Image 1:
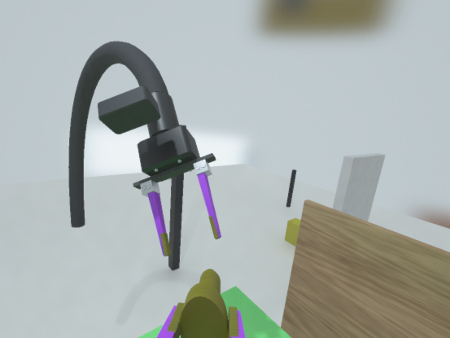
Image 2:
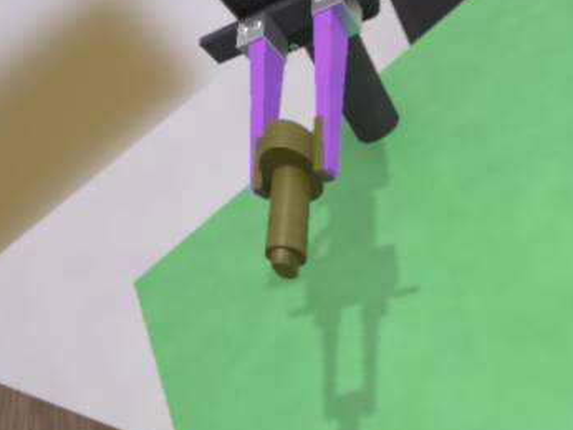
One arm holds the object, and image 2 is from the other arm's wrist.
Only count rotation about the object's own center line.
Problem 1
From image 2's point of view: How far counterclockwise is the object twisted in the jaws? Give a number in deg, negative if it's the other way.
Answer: -14
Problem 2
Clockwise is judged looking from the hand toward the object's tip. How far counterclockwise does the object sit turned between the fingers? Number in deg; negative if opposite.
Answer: 14
